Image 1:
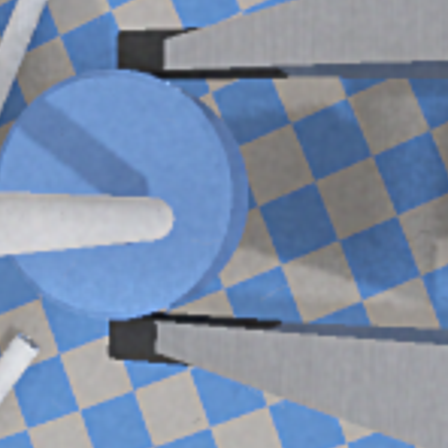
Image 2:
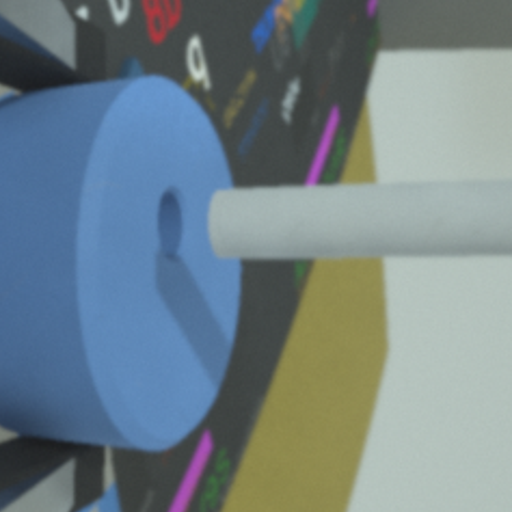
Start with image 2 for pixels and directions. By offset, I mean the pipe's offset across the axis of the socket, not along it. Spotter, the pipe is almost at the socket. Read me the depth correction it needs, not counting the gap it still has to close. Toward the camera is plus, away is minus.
-9.5 mm
